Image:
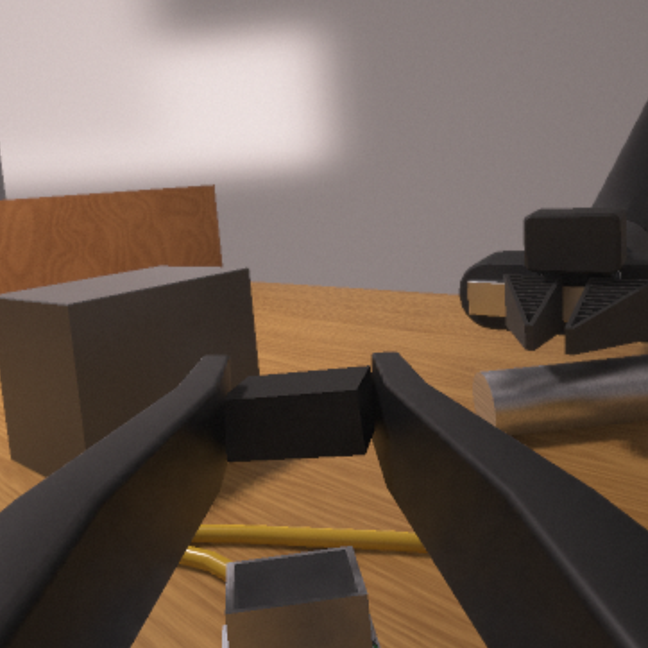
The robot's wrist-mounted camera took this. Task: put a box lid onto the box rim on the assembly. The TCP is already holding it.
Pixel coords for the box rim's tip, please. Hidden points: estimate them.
(293, 577)

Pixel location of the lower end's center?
(306, 442)

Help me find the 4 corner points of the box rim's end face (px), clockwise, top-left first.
(226, 562), (352, 545), (367, 594), (224, 614)

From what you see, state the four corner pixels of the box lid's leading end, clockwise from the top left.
(256, 430), (378, 422), (366, 455), (227, 463)

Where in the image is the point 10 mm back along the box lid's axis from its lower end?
(299, 400)

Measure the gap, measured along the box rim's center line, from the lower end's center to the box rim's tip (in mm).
17.8 mm

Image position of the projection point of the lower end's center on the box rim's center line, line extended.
(284, 492)

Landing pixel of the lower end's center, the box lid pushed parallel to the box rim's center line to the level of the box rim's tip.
(312, 513)

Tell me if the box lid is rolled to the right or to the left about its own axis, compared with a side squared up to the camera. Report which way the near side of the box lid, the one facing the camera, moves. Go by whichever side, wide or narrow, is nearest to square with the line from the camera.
Left

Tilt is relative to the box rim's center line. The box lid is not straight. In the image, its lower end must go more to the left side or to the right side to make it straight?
left

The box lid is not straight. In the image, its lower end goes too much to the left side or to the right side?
right

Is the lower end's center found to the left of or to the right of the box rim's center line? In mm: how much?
Right, 5.6 mm

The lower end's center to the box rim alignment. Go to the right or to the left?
Left

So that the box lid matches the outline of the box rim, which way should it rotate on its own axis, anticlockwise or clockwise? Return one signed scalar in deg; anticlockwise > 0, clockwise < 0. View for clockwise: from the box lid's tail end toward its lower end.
+19

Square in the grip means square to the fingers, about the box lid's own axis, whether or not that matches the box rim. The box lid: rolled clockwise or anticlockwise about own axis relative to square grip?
Clockwise

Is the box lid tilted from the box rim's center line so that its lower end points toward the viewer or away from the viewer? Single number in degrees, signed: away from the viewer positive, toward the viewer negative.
-4

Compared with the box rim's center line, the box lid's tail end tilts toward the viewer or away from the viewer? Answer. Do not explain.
Away

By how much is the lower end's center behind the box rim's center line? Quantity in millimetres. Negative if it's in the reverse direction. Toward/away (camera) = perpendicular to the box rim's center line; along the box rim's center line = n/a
+24.6

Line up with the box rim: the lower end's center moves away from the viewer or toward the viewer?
Toward
